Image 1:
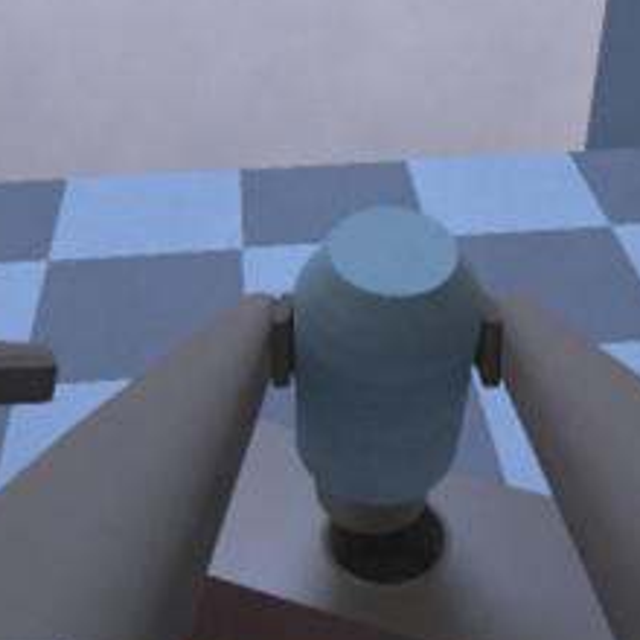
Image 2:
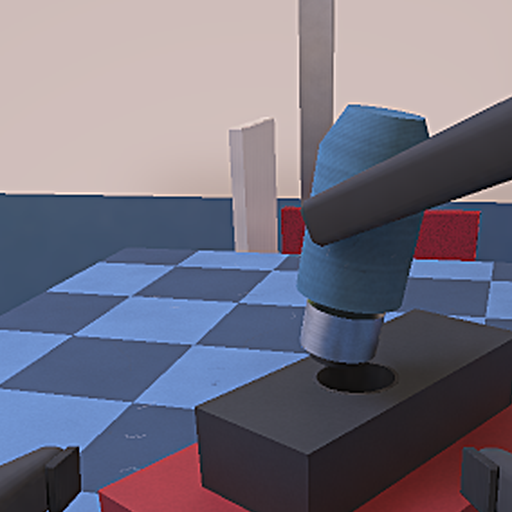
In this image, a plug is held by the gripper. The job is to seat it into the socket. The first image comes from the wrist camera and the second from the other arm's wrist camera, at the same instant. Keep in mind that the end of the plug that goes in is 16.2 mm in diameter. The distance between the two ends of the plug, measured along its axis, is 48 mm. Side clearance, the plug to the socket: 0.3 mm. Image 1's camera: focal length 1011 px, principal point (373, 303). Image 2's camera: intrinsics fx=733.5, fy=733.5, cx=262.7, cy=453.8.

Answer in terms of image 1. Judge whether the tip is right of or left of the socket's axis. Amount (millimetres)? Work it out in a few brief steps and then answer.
Tip at (371, 493), socket at (386, 536)
Gap along the axis ≈ 4.9 mm
Pushed straight in, it lands at (371, 516)
Its miss has a component of 15.7 px left
Scale that way ≈ 6.95 px/mm
Offset = 15.7 / 6.95 = 2.3 mm
Final answer: 2.3 mm left

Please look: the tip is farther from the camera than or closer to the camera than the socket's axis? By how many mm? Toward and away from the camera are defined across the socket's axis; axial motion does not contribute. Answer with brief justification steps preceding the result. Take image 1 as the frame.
Image 1: tip at (371, 493), socket at (386, 536)
Image 2: tip at (335, 357), socket at (355, 376)
Let g be the gap along the axis, d the offset away from image 1's camera, and s the offset to the right in image 1
s ≈ -2.3 mm
In image 1 it looks 6.0 mm out along the axis: 0.65 g + 0.76 d + 0.01 s = 6.0
In image 2 it looks -4.3 mm across the axis (right is positive): -0.95 d + 0.32 s = -4.3
Solving: g = 4.9 mm, d = 3.8 mm
Final answer: 3.8 mm farther

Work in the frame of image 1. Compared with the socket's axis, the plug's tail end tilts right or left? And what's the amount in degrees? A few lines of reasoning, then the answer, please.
Tip at (371, 493)
30 mm back along its center line: (383, 356)
If it were straight, that would be at (372, 326)
The difference has a component of 11.9 px right
At about 8.13 px/mm, that's 11.9 / 8.13 = 1.5 mm
Its tail end leans asin(1.5 / 30) = 3° that way, so its tip points left
Final answer: 3° right

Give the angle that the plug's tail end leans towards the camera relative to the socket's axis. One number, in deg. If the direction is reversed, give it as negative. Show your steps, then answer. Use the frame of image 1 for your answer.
Tip at (371, 493)
30 mm back along its center line: (383, 356)
If it were straight, that would be at (372, 326)
The difference has a component of 26.1 px closer to the camera
At about 5.08 px/mm, that's 26.1 / 5.08 = 5.1 mm
Its tail end leans asin(5.1 / 30) = 10° that way, so its tip points farther from the camera
Final answer: 10
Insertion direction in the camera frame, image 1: [-0.01, 0.80, 0.59]
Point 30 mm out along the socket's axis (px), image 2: (359, 235)
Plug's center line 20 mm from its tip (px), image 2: (354, 264)
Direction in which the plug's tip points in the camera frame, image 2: [-0.14, 0.85, 0.51]
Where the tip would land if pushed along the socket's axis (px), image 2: (335, 378)

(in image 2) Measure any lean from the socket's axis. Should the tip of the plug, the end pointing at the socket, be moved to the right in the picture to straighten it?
Yes

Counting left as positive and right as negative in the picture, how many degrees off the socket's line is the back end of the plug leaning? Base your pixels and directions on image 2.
-10°
